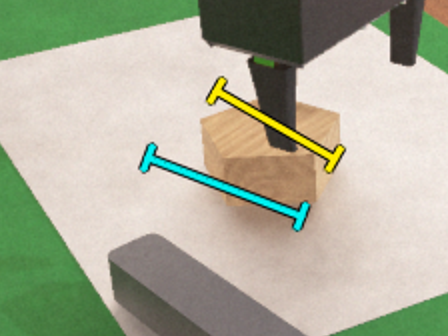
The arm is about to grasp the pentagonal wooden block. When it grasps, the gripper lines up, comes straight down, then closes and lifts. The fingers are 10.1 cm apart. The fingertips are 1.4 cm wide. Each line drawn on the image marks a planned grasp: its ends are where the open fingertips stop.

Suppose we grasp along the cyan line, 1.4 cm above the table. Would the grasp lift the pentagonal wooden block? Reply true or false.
false
